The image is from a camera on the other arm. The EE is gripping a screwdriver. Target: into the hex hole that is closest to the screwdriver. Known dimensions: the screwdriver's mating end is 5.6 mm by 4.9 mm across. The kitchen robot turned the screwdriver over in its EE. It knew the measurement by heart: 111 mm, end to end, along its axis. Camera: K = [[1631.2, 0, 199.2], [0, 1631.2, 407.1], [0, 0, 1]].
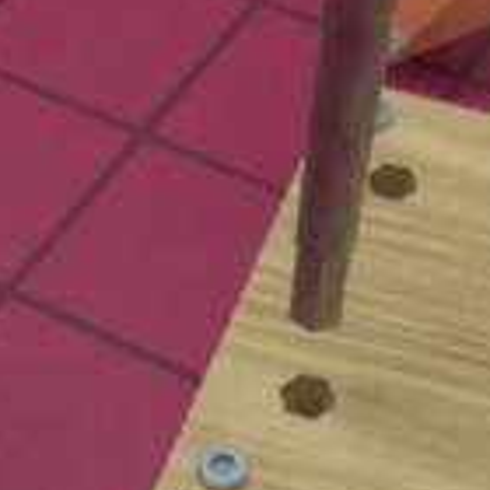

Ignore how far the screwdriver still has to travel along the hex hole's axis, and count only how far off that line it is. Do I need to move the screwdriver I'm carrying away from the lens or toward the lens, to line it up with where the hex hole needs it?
I need to move it toward the lens.

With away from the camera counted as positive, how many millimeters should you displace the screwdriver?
-1 mm

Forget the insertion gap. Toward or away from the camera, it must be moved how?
Toward the camera

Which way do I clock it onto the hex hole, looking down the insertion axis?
Counterclockwise

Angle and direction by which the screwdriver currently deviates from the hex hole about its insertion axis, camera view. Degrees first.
19° clockwise
